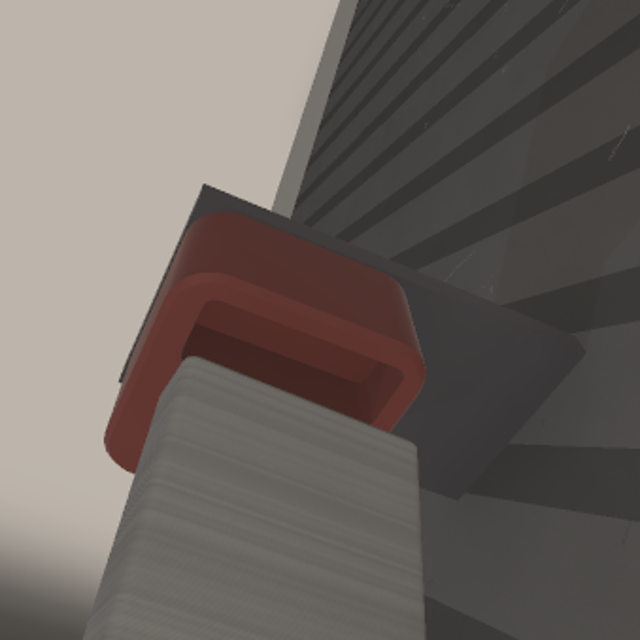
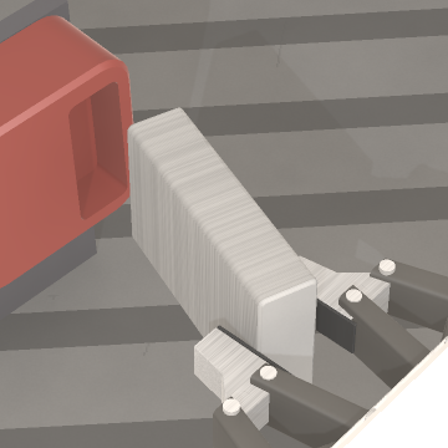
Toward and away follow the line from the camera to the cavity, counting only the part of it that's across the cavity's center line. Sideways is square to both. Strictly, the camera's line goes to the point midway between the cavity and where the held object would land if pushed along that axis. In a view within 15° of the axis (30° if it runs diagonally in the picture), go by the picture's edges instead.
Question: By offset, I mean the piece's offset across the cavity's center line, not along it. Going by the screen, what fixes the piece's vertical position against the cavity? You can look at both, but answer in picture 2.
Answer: Bring it lower
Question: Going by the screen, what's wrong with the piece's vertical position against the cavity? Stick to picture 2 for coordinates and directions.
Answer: It's high
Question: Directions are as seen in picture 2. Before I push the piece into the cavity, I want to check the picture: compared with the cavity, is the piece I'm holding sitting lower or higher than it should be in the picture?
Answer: higher
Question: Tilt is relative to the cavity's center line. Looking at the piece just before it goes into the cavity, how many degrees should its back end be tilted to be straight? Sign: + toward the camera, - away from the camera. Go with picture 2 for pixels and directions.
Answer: -8°
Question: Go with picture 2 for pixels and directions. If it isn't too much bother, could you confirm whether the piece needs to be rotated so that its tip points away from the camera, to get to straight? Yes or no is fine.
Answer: No
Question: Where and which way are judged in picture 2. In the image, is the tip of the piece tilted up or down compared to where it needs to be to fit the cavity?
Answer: up
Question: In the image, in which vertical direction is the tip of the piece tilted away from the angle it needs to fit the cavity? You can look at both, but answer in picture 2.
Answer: Up
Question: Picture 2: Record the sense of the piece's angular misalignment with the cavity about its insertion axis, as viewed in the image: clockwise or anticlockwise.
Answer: clockwise
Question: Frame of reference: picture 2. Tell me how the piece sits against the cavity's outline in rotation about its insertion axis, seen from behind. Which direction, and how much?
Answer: Clockwise, 2 degrees
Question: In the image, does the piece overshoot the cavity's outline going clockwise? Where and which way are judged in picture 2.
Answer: Yes.
